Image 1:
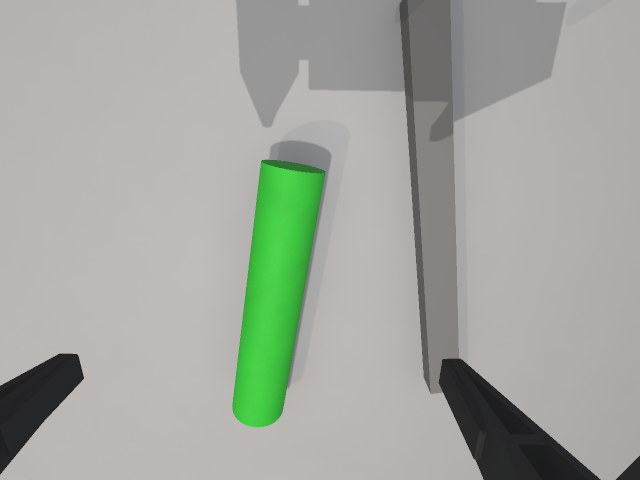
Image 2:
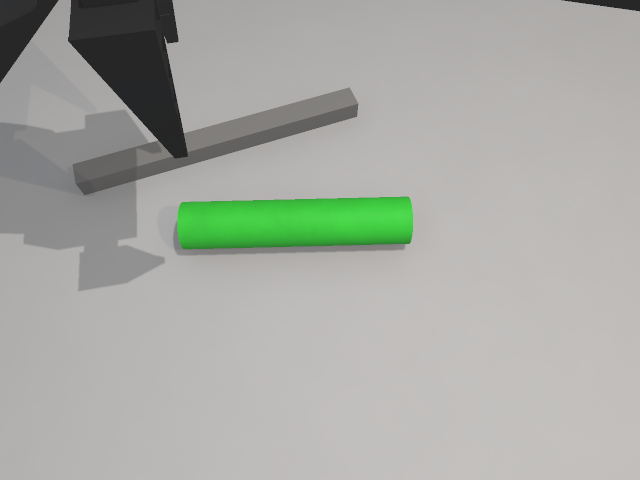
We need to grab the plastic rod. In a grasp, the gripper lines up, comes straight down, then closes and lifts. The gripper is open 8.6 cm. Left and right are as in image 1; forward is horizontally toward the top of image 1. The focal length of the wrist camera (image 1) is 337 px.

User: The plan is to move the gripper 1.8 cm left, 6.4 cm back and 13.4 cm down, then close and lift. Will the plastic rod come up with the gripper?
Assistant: No
